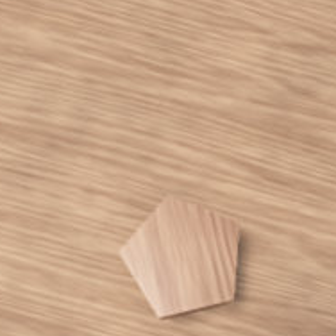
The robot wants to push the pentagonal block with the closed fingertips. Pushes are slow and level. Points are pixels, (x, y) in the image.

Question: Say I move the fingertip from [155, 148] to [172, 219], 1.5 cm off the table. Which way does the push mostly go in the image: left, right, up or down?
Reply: down

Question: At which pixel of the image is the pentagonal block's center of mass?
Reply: [183, 262]

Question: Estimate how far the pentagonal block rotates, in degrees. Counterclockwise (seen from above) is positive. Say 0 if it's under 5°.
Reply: 0
